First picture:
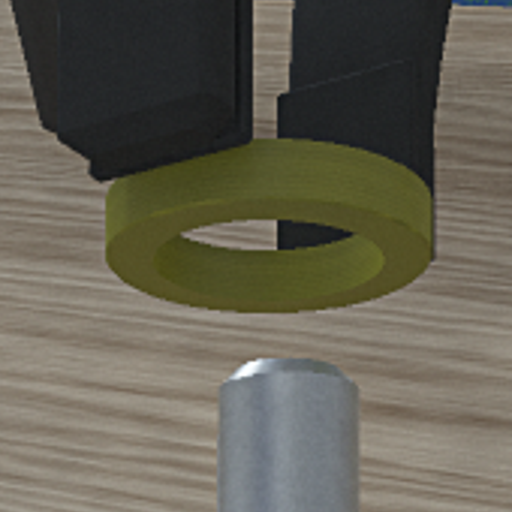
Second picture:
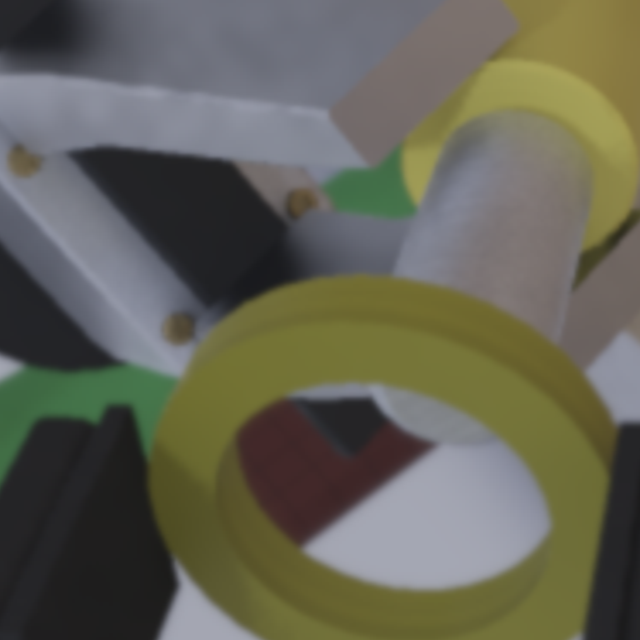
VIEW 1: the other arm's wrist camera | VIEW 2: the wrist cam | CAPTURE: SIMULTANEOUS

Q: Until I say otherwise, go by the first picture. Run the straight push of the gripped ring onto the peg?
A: Yes. It's lined up and straight, so guide it straight on.
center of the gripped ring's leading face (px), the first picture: x=268, y=263
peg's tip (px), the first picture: x=288, y=372
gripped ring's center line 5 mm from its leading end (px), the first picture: x=268, y=217
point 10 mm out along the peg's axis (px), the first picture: x=288, y=279
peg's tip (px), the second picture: x=450, y=389
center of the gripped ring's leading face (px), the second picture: x=396, y=468
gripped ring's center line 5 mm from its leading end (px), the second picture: x=382, y=513
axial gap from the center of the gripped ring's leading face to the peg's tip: 11.4 mm
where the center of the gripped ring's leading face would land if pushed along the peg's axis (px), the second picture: x=426, y=374
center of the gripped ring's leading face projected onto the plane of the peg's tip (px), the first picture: x=268, y=370
